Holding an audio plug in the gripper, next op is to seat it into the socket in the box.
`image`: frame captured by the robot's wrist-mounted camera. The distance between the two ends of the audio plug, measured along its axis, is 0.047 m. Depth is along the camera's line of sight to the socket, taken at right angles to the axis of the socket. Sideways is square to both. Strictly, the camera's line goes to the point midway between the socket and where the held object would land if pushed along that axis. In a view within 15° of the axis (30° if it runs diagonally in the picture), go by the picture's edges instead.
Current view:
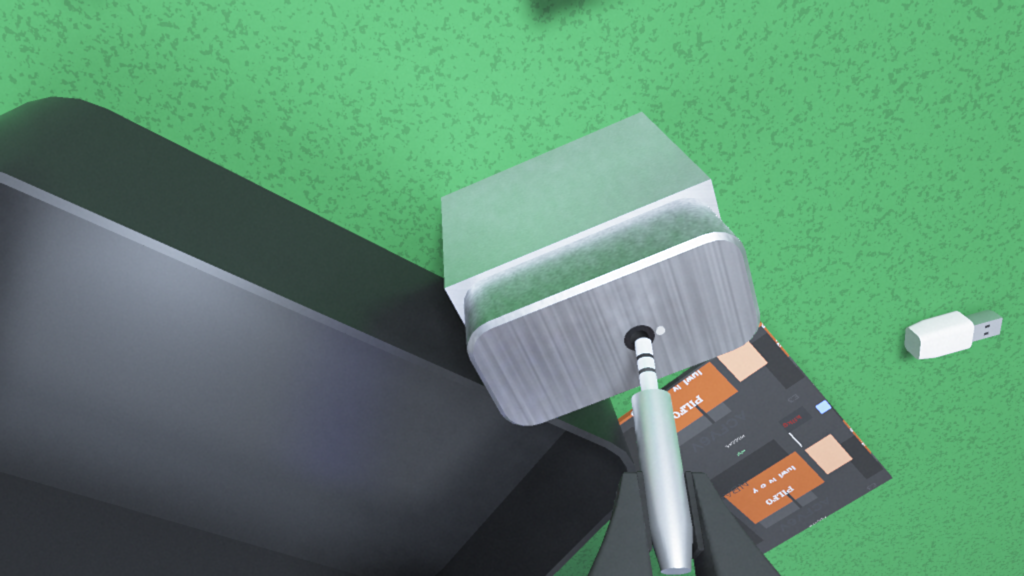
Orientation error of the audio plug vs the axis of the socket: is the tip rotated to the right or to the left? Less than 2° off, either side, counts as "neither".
Right
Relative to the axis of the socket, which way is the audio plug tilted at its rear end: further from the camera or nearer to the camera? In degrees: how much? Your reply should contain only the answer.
17° further
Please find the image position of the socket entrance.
[639, 338]
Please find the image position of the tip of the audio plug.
[642, 340]
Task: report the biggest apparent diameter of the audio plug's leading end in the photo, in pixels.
11
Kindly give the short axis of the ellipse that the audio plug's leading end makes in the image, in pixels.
6
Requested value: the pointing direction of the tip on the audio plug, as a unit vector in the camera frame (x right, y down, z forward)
[0.00, -0.80, 0.60]
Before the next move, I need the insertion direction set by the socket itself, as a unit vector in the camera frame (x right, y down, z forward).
[-0.11, -0.51, 0.85]
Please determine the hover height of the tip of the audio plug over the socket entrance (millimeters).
1.5
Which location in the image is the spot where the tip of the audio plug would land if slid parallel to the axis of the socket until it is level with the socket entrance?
[640, 336]
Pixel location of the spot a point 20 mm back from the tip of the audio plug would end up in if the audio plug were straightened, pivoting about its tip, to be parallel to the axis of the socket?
[672, 401]
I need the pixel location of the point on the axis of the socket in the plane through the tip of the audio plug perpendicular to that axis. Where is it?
[641, 342]
